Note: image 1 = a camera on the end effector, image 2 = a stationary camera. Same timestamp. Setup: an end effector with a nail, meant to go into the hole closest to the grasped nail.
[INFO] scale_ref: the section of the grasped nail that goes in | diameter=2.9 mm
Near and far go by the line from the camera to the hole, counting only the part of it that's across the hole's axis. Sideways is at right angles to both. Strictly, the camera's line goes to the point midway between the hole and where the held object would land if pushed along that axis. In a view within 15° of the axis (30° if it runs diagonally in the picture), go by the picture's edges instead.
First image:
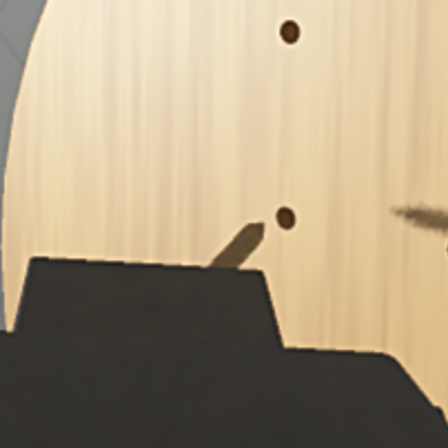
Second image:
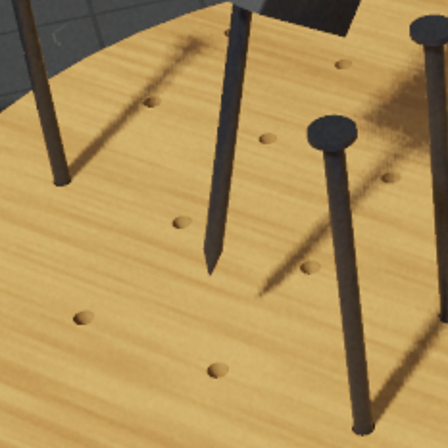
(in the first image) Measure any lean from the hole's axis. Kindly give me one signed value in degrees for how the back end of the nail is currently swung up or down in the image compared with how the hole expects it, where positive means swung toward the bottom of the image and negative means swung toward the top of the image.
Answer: +11°
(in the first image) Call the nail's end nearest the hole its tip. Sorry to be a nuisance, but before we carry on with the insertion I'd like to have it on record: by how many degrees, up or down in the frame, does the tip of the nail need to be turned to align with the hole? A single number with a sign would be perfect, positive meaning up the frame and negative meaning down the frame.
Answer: -11°
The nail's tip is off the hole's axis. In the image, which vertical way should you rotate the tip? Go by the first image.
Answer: Down
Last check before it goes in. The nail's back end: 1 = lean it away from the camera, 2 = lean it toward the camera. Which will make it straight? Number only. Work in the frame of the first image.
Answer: 1
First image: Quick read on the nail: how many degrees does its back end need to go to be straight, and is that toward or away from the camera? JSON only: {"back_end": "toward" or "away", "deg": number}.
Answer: {"back_end": "away", "deg": 13}
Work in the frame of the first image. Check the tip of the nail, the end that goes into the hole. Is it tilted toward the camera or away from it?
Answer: Away from it
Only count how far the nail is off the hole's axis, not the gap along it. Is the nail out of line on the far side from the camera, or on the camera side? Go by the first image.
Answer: On the camera side, 5.8 mm.
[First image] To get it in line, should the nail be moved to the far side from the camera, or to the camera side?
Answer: To the far side from the camera, 5.8 mm.
